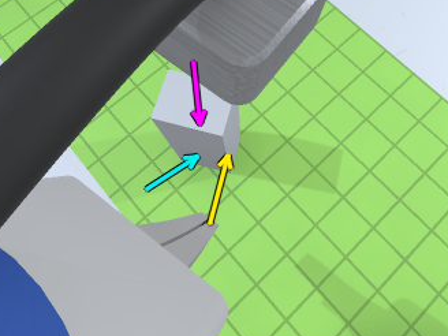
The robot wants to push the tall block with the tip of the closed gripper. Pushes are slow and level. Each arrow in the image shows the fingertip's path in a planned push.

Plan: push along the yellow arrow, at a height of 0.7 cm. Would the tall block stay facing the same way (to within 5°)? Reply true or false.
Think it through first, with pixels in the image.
The push goes from (210, 223) to (227, 155).
In the image, it goes mostly up.
The center of mass is at (204, 129). Projected to the push's height, it's at (210, 146).
The push's line passes right of the center of mass.
Pushing up, right of the center of mass, turns it counterclockwise.
Answer: false
